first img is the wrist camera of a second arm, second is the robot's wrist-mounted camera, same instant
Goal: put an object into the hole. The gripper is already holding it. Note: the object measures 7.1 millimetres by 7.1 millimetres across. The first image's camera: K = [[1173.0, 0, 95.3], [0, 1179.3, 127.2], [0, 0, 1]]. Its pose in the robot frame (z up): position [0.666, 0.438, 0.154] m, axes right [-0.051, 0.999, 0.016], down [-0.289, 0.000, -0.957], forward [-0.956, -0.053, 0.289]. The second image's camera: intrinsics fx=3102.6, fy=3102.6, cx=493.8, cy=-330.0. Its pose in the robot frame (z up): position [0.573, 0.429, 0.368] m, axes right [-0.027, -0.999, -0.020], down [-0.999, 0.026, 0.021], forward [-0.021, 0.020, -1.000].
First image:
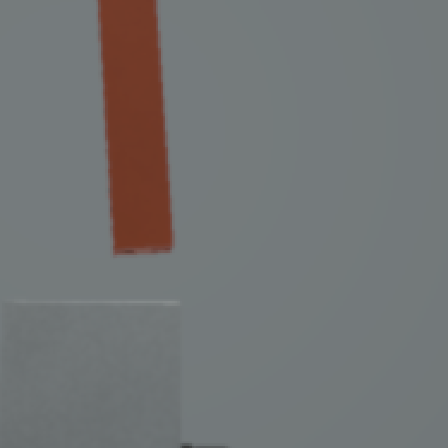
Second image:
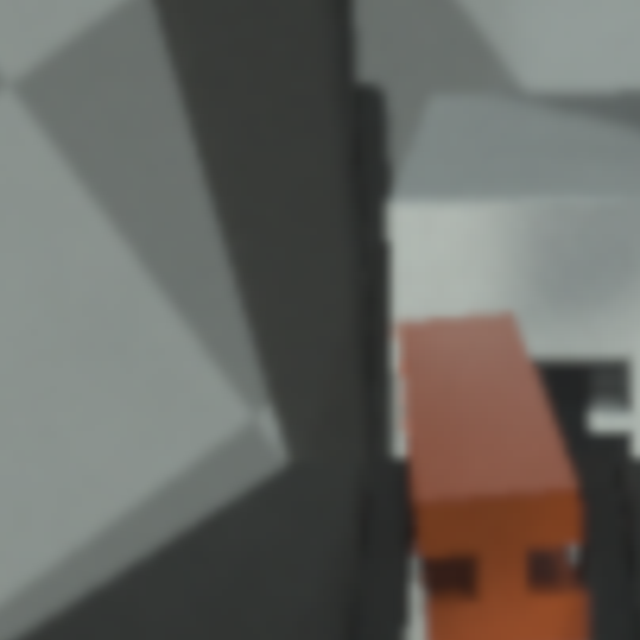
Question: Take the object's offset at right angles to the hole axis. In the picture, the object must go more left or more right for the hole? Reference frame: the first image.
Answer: More left

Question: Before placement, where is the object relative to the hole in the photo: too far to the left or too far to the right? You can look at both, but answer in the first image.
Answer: It's too far to the right.

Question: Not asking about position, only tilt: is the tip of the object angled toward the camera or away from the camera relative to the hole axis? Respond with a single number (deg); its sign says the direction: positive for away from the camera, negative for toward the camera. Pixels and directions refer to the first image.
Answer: 1

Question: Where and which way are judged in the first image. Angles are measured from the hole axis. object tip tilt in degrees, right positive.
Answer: 4

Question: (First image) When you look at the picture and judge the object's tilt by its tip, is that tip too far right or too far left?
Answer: The tip is too far right.

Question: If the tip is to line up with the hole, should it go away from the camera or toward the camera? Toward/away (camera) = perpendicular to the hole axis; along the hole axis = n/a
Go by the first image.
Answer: Away

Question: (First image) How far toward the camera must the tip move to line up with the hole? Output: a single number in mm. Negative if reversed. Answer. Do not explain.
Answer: -5

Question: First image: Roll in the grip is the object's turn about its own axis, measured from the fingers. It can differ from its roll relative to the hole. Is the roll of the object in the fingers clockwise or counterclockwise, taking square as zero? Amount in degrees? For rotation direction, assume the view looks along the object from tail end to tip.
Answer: Counterclockwise, 3°
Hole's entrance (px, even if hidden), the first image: (89, 311)
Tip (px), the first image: (142, 251)
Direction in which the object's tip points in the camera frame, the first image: [0.06, 0.97, -0.22]
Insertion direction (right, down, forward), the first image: [-0.01, 0.97, -0.24]
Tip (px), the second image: (458, 375)
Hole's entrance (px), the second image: (569, 423)
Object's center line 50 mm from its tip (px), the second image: (499, 563)
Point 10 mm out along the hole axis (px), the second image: (570, 458)
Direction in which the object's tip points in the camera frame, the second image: [-0.05, 0.06, 1.00]
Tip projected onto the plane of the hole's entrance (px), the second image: (462, 353)
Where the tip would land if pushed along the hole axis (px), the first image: (142, 308)

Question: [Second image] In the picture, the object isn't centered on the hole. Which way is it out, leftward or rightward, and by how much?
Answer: Leftward, 7 mm

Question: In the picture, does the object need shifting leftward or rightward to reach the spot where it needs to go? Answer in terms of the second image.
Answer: It needs shifting rightward.

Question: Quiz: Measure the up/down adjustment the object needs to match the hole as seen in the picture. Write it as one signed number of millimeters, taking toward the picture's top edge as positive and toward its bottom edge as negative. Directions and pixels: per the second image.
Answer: -4 mm

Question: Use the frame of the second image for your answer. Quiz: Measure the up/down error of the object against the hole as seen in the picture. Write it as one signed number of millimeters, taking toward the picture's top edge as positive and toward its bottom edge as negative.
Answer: +4 mm
